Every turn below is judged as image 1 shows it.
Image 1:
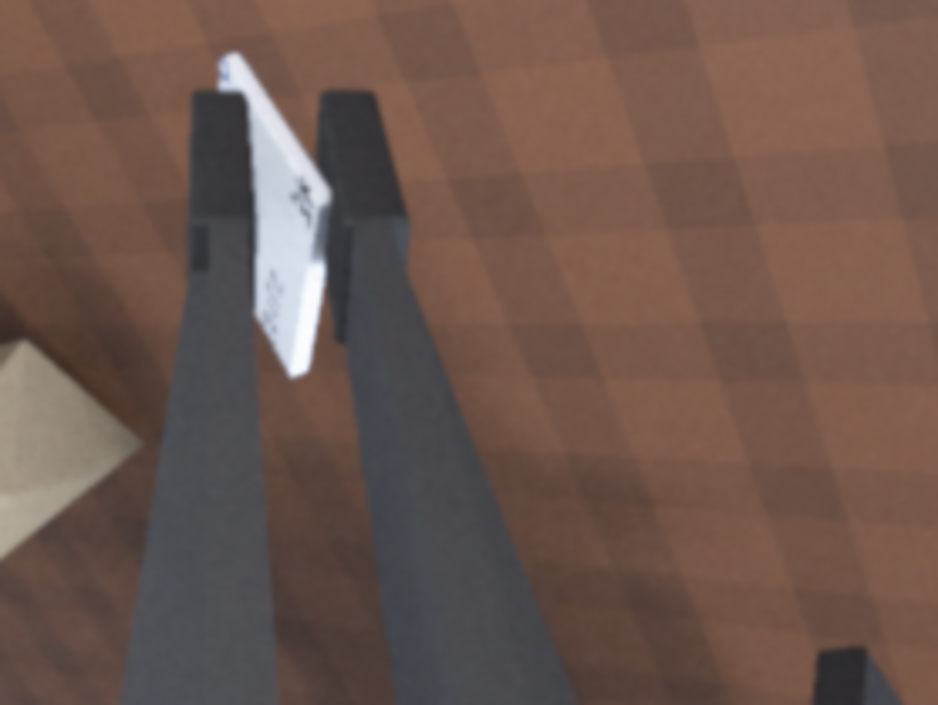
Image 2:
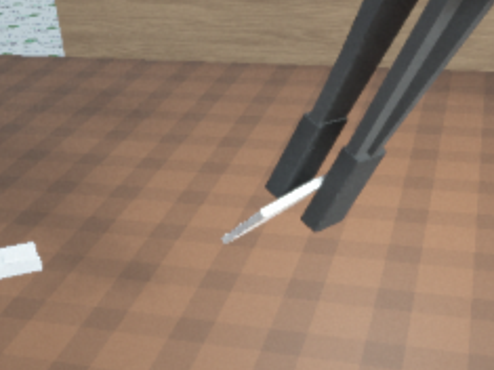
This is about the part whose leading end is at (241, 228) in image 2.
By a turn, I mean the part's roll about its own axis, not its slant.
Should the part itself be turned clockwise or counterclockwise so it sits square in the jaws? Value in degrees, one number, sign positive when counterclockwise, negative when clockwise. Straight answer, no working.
-24
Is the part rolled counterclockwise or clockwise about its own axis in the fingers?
counterclockwise
